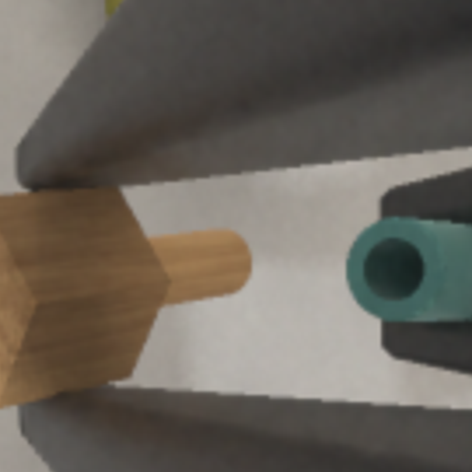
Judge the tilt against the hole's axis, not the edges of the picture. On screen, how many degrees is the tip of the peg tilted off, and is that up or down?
6°, up
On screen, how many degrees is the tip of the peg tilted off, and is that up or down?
6°, up
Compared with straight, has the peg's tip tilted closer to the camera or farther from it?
Closer to the camera.
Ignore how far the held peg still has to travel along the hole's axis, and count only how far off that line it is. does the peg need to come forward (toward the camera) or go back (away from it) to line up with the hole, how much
forward, 3.8 mm
